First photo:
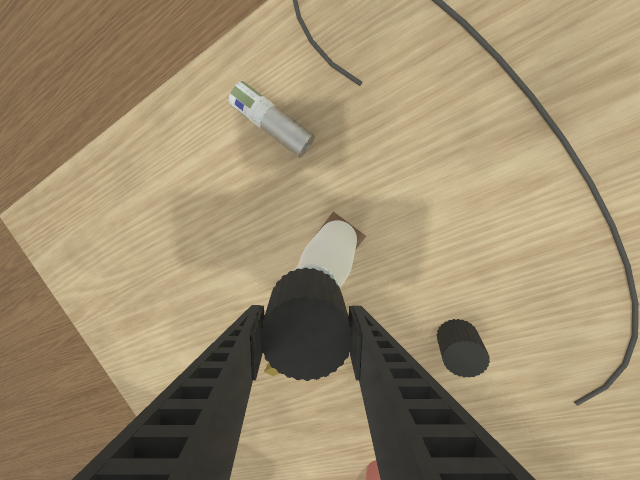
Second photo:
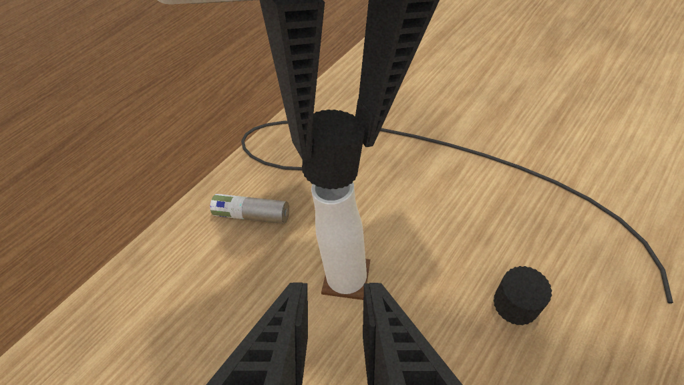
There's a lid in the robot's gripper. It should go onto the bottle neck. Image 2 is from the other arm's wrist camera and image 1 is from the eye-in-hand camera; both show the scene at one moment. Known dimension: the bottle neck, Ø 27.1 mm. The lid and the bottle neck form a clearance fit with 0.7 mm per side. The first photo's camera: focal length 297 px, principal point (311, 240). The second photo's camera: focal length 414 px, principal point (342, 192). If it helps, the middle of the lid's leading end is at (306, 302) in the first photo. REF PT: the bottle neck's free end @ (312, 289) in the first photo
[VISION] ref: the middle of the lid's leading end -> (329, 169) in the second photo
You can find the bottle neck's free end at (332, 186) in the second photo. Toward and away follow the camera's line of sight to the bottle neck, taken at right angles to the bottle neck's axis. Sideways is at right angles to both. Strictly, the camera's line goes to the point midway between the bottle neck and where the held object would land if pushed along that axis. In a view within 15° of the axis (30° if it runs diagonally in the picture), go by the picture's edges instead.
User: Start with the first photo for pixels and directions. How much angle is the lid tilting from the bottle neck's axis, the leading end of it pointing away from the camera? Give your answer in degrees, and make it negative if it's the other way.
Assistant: 5
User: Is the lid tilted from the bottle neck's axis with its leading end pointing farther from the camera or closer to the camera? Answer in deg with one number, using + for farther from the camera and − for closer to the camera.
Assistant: 5
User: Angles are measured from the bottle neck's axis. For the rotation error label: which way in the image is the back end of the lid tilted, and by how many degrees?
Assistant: Right, 11°
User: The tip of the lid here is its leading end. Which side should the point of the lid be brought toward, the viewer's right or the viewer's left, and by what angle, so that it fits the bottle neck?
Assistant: The viewer's right, 11°
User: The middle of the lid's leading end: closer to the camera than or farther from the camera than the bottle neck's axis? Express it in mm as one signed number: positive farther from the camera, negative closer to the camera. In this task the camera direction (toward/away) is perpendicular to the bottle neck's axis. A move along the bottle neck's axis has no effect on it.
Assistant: -0.3
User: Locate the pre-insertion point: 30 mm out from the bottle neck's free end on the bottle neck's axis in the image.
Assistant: (298, 317)
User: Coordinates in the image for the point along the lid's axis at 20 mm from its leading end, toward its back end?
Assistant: (306, 323)
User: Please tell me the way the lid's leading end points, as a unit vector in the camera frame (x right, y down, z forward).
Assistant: [-0.01, -0.23, 0.97]
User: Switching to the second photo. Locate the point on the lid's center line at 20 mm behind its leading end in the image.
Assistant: (332, 143)
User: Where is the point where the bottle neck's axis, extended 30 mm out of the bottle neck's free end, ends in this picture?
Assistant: (327, 152)
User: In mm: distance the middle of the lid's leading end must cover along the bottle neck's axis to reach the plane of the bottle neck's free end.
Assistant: 15.3 mm
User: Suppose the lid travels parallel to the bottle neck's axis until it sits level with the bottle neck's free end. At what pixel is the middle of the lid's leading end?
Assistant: (332, 186)
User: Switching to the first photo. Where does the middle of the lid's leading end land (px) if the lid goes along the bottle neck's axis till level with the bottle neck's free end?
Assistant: (312, 289)
